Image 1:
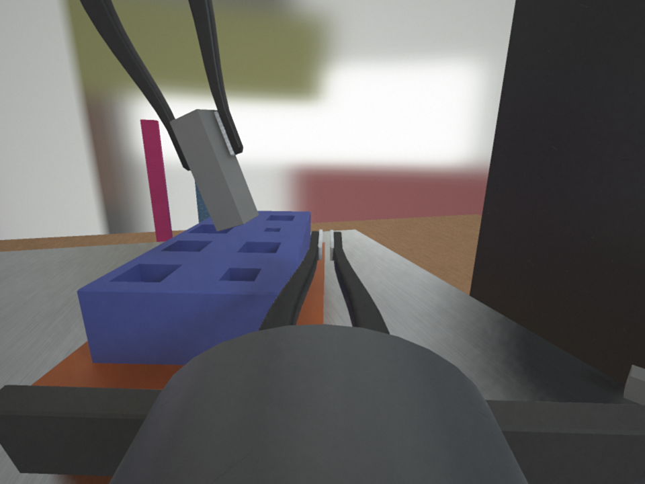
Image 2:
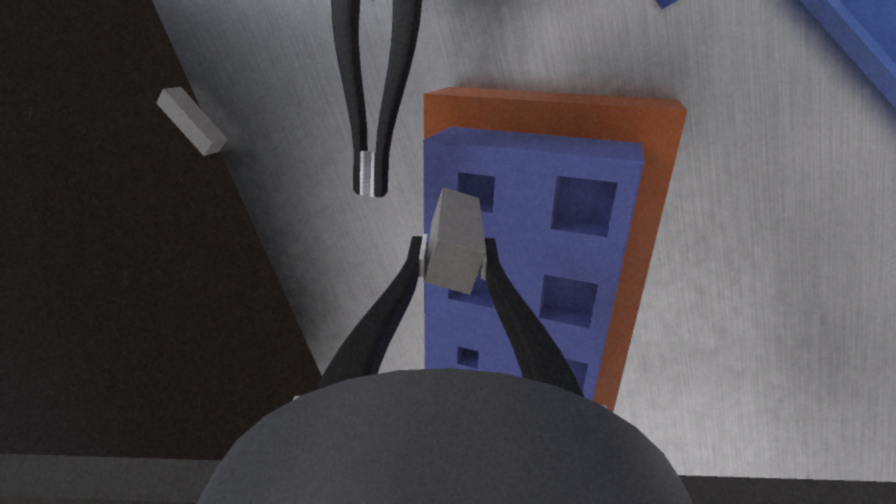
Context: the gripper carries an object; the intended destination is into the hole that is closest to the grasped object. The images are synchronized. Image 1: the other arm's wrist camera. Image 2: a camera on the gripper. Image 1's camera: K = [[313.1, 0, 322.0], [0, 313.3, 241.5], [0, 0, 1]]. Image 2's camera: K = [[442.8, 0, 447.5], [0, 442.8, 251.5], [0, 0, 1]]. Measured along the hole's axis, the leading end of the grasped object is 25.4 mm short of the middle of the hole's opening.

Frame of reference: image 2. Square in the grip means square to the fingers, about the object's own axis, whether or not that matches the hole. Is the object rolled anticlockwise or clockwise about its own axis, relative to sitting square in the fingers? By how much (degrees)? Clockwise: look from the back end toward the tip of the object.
Clockwise, 16 deg
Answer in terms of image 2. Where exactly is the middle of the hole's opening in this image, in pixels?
(475, 192)
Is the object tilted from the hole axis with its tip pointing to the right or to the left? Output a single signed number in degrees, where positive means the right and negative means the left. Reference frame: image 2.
-19
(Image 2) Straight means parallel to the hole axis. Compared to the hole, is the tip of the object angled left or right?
Left.
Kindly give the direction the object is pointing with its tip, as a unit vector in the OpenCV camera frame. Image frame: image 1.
[0.31, 0.91, 0.26]
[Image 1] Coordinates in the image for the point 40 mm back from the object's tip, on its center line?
(202, 136)
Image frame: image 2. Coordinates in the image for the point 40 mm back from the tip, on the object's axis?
(454, 254)
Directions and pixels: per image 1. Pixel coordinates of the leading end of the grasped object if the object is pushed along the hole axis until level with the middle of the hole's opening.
(241, 274)
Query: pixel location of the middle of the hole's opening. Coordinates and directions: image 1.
(241, 274)
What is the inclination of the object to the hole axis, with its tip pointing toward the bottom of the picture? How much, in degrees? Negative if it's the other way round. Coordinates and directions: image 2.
0
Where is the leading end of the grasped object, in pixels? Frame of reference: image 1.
(238, 223)
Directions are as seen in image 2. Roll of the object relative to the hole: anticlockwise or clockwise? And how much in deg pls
Clockwise, 16 deg
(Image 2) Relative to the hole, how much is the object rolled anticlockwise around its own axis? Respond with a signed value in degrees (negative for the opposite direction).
-16
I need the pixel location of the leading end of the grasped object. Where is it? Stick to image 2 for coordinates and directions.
(455, 209)
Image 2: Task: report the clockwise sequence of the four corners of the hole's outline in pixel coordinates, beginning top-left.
(458, 172), (495, 176), (492, 213), (457, 208)
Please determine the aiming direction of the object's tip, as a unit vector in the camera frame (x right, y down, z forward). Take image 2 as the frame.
[0.02, -0.43, 0.90]
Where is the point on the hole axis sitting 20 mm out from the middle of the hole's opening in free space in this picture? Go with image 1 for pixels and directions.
(238, 234)
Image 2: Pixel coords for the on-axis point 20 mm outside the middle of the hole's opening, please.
(460, 207)
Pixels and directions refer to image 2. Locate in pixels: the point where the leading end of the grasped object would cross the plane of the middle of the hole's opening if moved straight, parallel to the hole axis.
(474, 190)
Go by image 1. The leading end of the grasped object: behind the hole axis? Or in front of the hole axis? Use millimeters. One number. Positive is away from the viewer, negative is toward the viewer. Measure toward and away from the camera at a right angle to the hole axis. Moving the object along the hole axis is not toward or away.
-1
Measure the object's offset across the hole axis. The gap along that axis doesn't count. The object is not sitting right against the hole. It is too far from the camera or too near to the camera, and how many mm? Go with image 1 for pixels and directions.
Too near to the camera, by 1 mm.
